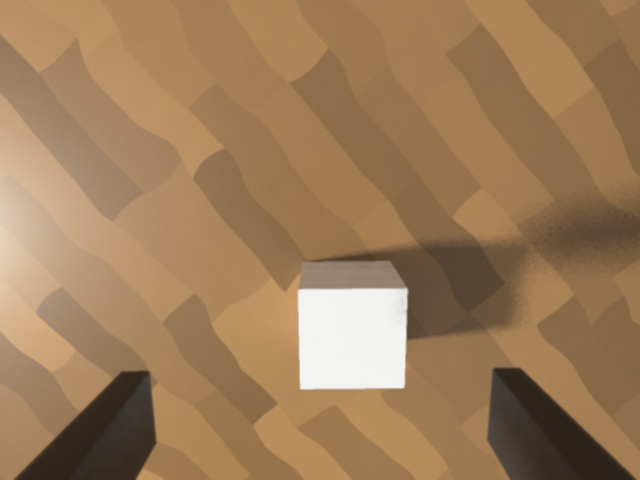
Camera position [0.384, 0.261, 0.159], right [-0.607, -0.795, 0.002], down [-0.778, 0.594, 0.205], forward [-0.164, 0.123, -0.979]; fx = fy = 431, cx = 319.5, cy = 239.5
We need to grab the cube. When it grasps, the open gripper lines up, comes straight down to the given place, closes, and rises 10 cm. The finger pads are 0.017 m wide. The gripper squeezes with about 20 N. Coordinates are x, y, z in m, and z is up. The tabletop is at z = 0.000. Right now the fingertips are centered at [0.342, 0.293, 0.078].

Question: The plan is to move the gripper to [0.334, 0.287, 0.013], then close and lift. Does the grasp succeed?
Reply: Yes

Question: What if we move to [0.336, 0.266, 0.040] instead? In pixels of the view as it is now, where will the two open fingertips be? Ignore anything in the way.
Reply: [285, 295] and [527, 293]

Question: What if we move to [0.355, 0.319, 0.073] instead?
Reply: [32, 418] and [347, 416]

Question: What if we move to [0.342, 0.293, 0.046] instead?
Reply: [195, 341] and [445, 339]

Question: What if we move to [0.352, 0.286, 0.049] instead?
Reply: [188, 306] and [448, 304]
